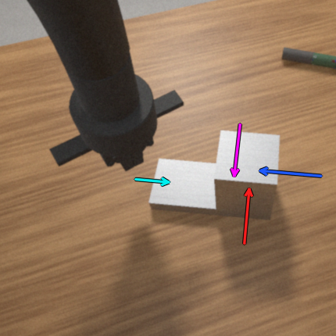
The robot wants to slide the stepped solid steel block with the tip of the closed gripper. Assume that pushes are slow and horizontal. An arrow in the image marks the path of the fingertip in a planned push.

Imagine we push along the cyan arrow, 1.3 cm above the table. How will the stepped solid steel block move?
It slides along with almost no turn.
